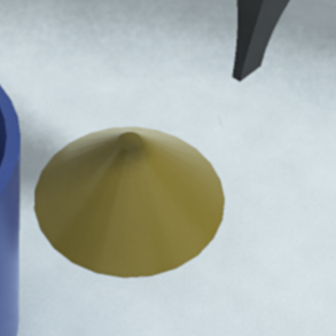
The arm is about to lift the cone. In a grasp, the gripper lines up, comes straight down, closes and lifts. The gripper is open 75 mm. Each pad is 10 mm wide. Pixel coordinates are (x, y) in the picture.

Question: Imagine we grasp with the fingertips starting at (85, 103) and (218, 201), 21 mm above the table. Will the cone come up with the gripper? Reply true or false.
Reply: false
